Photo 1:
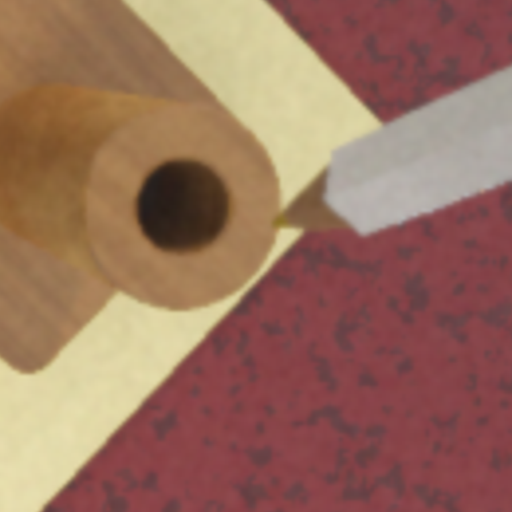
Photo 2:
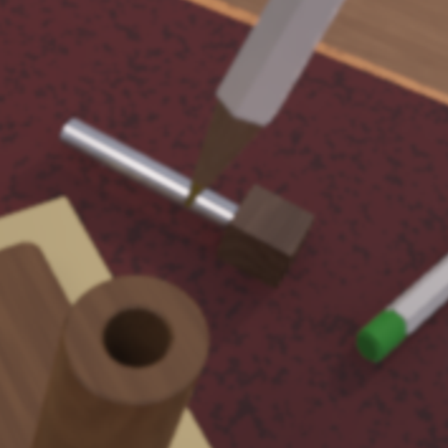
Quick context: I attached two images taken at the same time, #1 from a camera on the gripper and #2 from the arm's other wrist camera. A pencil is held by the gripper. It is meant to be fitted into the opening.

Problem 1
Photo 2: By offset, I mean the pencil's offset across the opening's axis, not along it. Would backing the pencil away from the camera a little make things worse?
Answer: Yes

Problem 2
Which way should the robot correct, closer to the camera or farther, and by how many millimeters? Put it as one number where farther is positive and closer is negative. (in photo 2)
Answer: -1 mm

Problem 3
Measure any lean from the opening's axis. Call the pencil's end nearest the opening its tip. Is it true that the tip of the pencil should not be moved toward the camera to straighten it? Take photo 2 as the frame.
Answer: Yes

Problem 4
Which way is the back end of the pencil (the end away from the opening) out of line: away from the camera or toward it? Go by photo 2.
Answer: Away from the camera

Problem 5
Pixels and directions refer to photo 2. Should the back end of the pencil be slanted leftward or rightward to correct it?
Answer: It should be slanted leftward.

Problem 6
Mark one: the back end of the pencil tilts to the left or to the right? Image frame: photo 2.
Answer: right

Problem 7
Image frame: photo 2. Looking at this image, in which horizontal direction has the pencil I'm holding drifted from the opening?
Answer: To the right.

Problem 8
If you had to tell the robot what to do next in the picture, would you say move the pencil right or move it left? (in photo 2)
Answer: I'd say move it left.

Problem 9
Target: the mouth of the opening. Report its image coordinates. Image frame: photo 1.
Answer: (183, 207)

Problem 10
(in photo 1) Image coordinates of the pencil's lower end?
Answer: (275, 224)

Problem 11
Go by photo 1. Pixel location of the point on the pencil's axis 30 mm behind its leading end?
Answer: (441, 154)

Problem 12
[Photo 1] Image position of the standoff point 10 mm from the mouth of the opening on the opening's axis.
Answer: (208, 215)

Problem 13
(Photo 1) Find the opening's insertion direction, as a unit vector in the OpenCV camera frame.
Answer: [-0.28, 0.01, 0.96]

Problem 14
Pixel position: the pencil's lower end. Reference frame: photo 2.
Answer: (187, 205)

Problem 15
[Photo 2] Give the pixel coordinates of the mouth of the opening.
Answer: (137, 335)

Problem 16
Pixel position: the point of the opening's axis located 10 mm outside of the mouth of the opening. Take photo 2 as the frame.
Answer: (150, 297)

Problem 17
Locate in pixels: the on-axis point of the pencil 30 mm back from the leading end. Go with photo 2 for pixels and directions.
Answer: (290, 28)

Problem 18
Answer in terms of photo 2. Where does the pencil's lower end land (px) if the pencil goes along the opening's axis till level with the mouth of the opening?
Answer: (144, 331)

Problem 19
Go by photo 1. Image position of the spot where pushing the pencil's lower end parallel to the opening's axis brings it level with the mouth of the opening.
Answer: (190, 197)

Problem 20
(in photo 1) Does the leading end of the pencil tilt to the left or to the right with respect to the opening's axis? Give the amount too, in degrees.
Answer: Left, 9°

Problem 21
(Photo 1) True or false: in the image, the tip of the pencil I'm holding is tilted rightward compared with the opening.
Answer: False

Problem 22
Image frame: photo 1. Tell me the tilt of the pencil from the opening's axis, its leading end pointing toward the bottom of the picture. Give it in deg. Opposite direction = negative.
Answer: 15

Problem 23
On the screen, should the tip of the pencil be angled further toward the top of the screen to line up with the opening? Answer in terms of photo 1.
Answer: Yes
